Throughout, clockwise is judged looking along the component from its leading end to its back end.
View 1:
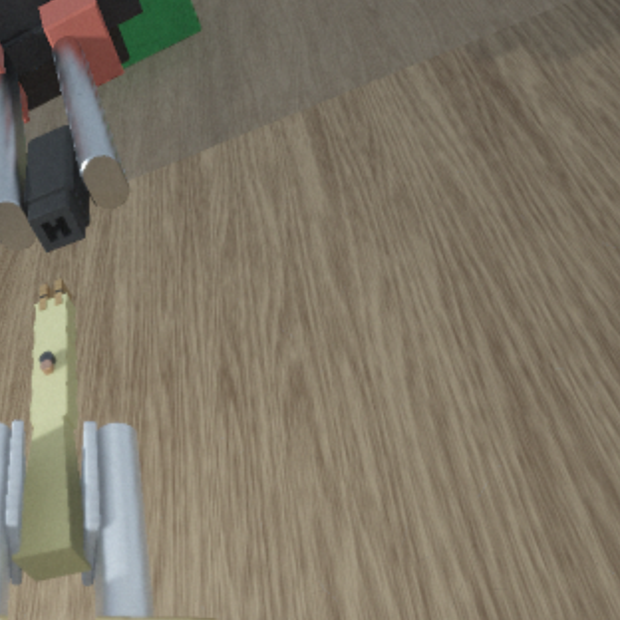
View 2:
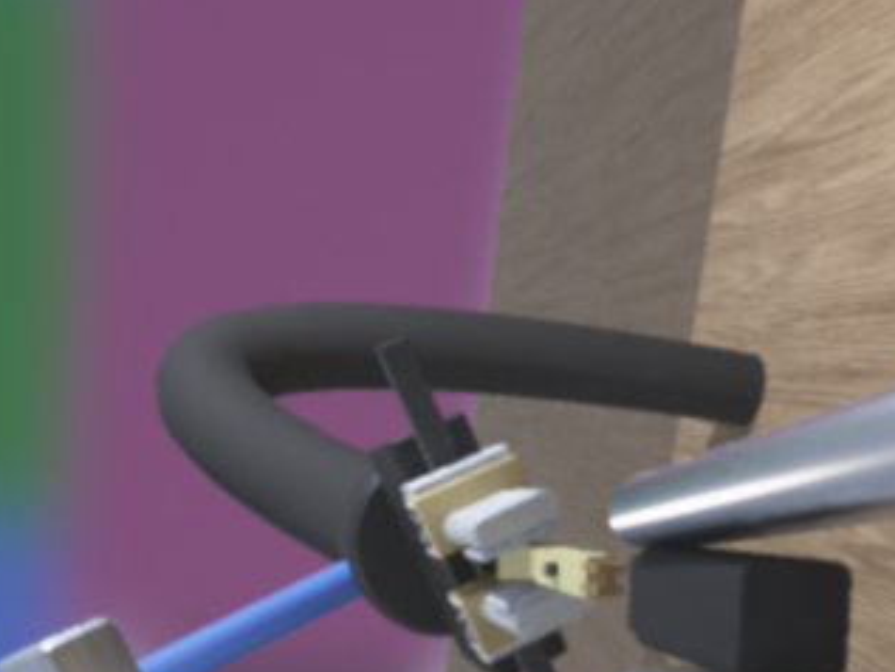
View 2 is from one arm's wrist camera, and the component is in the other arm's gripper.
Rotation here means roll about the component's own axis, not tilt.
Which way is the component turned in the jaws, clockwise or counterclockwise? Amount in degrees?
26 deg clockwise
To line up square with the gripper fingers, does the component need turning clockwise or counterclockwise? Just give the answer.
counterclockwise
